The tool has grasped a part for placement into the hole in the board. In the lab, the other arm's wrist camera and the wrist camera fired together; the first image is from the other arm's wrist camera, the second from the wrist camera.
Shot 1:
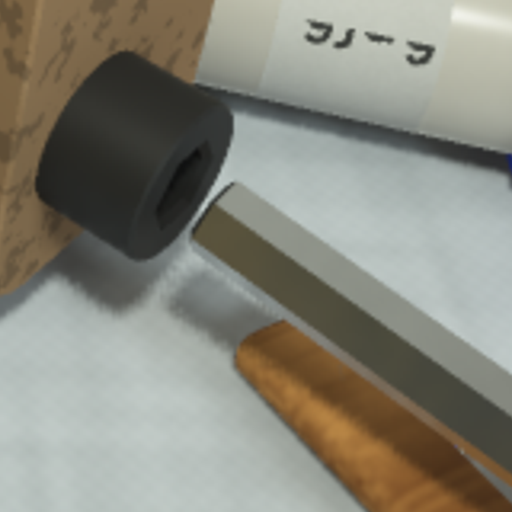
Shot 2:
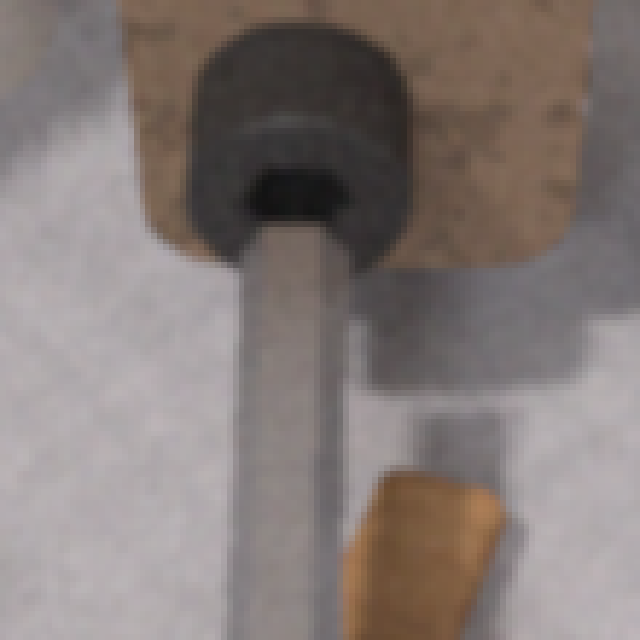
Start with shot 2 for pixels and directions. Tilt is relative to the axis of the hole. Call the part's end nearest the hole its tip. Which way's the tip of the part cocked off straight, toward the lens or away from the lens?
Toward
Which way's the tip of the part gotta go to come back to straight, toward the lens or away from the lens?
Away
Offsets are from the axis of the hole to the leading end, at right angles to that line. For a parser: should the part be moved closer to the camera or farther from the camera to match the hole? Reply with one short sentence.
It should be moved closer to the camera.
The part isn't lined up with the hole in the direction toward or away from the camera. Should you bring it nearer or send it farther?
Nearer
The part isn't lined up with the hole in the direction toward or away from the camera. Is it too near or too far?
Too far
